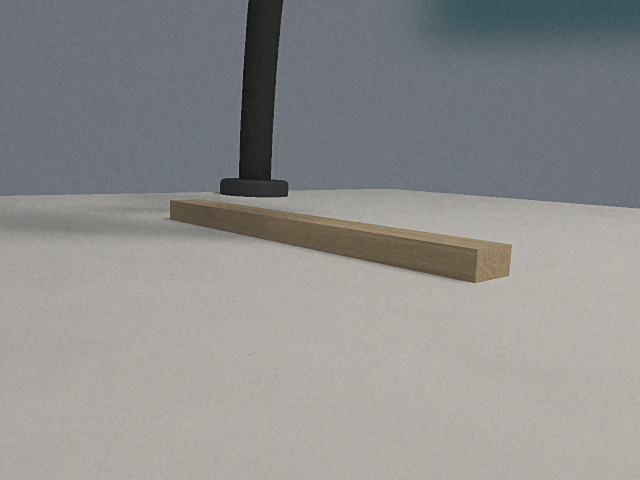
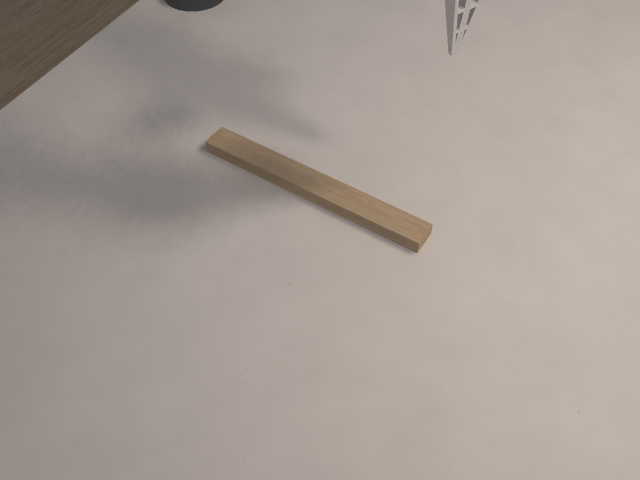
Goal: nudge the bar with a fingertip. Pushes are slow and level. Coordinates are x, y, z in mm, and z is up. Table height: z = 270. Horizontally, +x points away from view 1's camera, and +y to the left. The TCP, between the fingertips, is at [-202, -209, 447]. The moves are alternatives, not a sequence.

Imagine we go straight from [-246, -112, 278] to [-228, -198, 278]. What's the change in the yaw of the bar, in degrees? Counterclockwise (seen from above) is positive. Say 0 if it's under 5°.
19

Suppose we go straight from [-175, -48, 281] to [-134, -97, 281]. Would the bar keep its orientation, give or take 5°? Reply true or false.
false

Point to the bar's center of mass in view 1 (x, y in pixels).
[299, 229]
